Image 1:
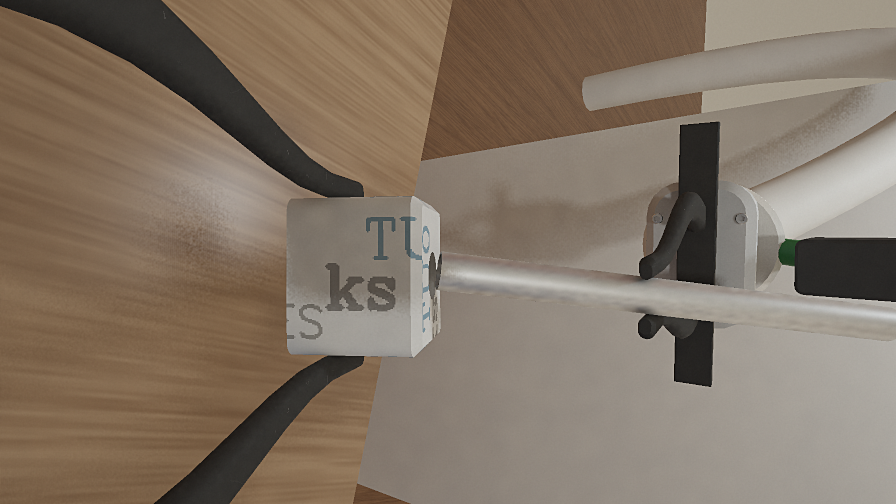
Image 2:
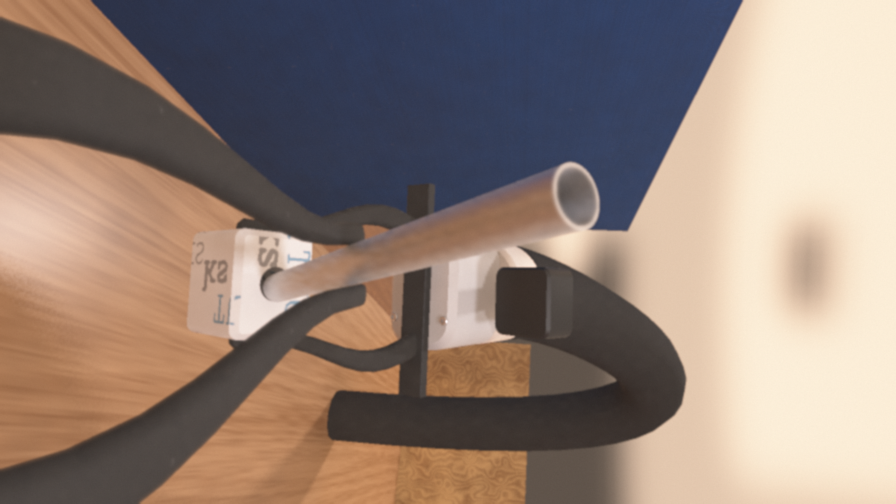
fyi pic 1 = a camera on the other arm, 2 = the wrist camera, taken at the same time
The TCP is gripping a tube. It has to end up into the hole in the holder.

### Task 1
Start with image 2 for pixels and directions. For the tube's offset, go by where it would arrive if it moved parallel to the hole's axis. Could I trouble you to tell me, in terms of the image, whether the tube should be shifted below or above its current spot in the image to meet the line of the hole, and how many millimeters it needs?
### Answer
Above, 1 mm
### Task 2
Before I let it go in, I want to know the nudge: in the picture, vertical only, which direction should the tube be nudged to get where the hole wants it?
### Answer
Up
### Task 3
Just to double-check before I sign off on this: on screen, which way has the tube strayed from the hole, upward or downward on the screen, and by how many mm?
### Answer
Downward, 1 mm
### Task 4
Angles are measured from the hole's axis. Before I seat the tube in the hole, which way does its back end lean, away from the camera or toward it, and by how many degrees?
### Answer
Toward the camera, by 16 degrees.
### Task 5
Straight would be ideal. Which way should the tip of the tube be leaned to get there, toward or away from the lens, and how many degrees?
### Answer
Toward the lens, 16°
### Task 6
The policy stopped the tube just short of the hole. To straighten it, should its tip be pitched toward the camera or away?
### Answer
Its tip should be pitched toward the camera.
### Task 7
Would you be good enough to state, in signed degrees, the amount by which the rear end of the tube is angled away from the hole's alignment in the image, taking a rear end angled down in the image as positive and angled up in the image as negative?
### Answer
-7°
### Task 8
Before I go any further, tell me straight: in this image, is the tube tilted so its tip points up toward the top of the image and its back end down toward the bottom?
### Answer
No
